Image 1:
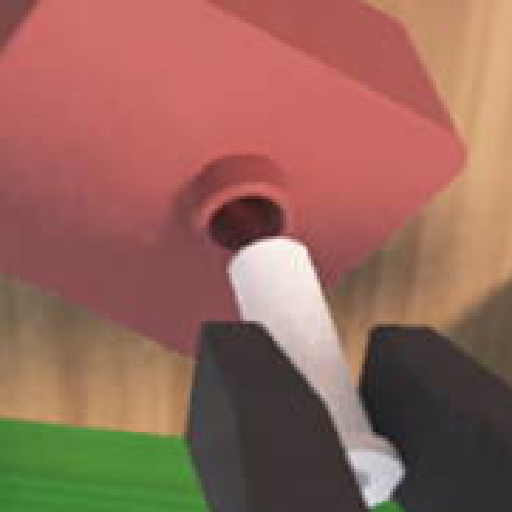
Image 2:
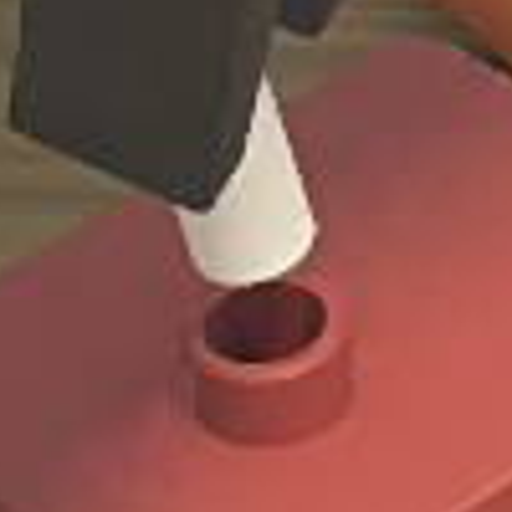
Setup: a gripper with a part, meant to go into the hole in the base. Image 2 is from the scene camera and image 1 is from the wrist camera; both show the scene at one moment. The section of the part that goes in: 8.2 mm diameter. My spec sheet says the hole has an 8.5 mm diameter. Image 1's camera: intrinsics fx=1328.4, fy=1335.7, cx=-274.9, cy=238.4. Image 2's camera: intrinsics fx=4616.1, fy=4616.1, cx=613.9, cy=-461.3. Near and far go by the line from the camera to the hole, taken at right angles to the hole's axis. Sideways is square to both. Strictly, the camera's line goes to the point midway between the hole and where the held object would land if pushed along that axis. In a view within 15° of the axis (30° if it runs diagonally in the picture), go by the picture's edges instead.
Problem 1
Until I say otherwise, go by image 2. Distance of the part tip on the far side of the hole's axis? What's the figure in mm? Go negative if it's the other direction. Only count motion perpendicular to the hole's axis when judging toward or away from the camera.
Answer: -1.1
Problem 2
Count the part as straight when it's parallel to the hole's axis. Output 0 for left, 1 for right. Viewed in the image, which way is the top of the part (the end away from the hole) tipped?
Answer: 0
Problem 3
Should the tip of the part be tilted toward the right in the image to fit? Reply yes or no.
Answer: no
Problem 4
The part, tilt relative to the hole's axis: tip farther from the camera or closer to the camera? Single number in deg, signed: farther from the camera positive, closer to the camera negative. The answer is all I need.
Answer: 1
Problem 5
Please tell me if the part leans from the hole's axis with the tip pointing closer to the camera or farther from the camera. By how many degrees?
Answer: Farther, 1°
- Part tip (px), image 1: [268, 264]
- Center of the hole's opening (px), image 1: [246, 224]
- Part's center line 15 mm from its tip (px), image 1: [304, 373]
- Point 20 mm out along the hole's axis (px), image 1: [280, 347]
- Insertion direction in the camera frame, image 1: [0.12, -0.65, 0.75]
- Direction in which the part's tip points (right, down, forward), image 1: [0.03, -0.73, 0.68]
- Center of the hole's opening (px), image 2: [264, 322]
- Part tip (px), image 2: [254, 241]
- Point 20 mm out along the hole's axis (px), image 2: [227, 81]
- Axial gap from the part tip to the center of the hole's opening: 7.7 mm
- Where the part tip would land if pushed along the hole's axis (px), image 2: [268, 332]
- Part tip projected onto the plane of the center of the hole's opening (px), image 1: [255, 220]
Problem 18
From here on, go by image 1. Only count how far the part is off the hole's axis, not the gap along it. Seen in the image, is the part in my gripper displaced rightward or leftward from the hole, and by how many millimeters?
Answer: Rightward, 1.0 mm
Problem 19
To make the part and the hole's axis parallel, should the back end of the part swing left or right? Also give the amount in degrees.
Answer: Left, 2°
